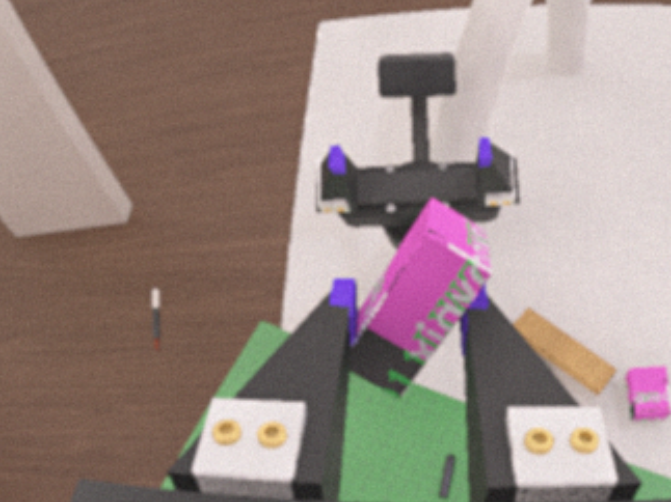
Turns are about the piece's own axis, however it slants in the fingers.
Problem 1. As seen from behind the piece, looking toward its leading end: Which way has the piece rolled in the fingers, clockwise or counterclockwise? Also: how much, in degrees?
30° clockwise
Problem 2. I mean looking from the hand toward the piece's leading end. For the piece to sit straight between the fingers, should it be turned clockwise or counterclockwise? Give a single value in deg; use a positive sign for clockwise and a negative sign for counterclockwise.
-30
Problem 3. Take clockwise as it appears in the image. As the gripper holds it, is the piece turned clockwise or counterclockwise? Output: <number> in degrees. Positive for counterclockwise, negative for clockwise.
-30
